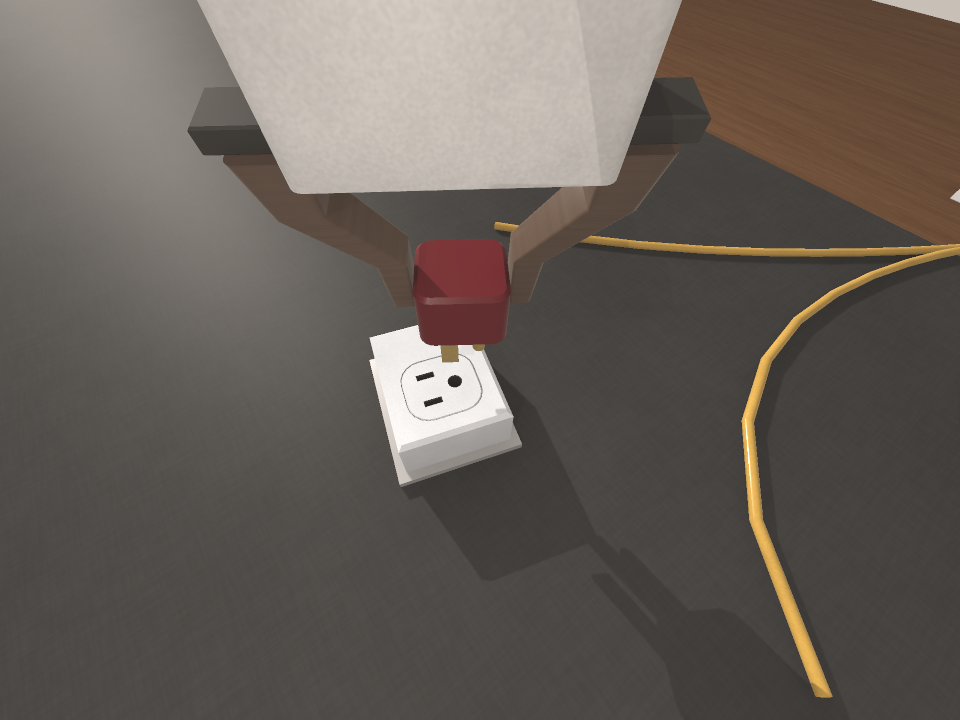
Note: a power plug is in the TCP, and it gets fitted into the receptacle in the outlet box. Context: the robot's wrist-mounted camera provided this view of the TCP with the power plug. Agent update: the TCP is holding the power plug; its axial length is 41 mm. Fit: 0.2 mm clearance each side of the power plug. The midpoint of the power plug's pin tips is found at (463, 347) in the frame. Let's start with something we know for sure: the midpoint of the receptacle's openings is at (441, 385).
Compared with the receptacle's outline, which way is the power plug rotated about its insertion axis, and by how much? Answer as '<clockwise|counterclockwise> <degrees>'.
clockwise 17
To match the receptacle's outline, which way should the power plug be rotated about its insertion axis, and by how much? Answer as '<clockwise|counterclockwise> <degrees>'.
counterclockwise 17
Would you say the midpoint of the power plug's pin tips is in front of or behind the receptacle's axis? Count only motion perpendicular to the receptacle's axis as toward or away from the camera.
Behind
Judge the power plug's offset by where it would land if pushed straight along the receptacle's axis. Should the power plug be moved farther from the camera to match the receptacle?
No
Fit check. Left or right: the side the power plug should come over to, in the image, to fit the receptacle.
Left
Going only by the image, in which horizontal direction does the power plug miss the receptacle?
Rightward
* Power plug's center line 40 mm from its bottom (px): (461, 270)
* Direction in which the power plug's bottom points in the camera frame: [-0.01, 0.57, 0.82]
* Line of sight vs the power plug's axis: 37°
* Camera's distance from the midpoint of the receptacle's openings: 17.2 cm
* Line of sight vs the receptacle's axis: 32°
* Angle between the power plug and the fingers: 9°
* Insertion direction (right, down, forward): [0.00, 0.56, 0.83]
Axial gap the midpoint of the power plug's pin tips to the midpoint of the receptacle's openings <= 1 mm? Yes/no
No
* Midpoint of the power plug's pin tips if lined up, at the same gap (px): (438, 363)
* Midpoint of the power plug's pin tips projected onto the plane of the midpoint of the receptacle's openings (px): (464, 369)
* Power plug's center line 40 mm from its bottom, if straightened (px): (459, 270)
